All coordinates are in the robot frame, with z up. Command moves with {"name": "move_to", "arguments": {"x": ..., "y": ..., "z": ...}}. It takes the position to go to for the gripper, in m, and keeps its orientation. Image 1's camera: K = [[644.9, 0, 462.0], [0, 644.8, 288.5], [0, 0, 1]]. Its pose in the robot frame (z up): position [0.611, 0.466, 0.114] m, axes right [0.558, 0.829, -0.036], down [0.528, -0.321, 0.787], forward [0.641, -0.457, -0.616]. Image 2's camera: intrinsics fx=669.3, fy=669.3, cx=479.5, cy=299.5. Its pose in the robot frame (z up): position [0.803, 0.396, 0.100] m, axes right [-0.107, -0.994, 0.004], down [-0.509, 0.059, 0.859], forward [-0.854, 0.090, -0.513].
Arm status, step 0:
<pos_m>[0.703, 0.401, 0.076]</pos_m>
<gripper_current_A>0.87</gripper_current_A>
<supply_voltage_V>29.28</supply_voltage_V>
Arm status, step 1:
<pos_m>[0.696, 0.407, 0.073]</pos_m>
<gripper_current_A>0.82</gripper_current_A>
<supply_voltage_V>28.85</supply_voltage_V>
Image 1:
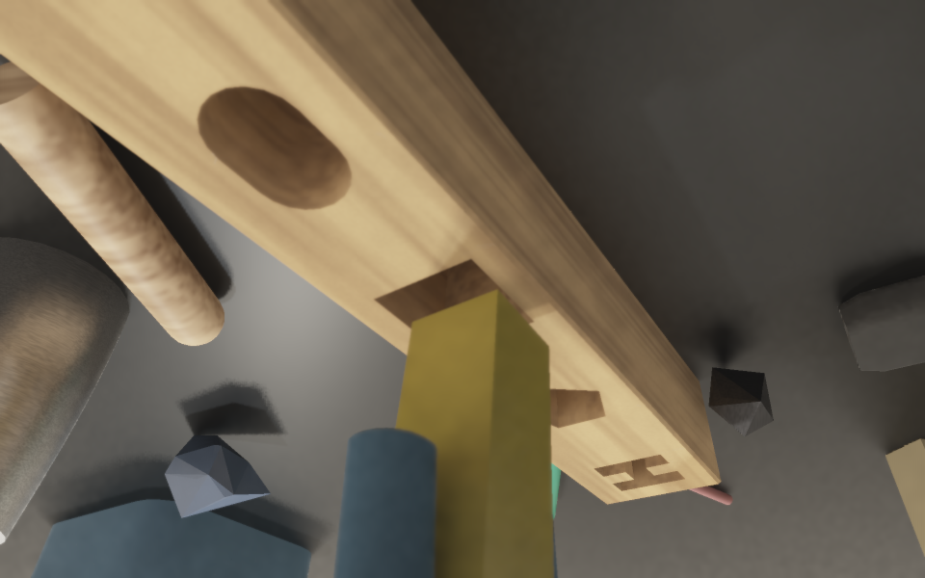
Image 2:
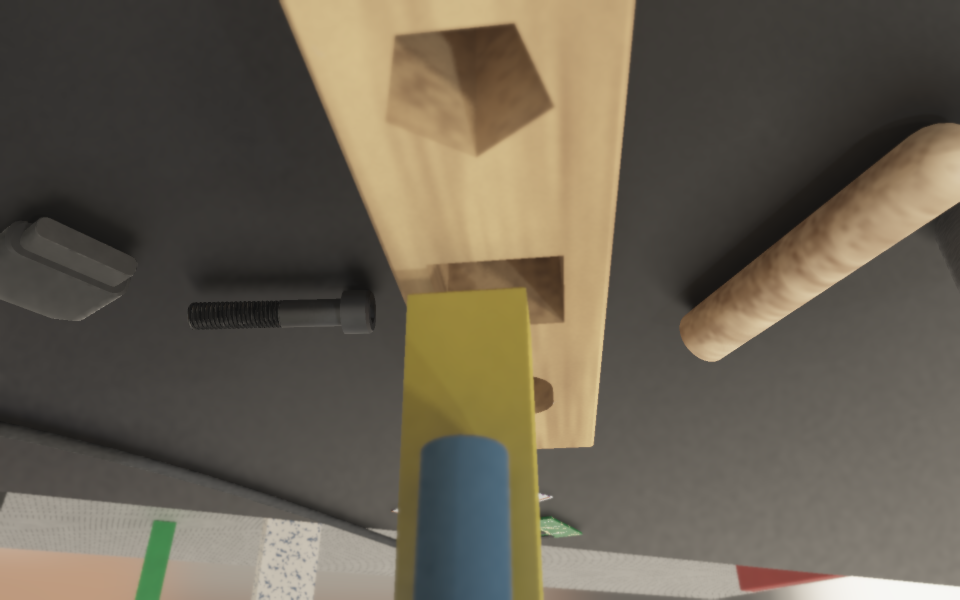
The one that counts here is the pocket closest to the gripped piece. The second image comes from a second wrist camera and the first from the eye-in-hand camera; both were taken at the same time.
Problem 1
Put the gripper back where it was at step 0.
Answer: {"name": "move_to", "arguments": {"x": 0.703, "y": 0.401, "z": 0.076}}
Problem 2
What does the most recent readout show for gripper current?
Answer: 0.82 A
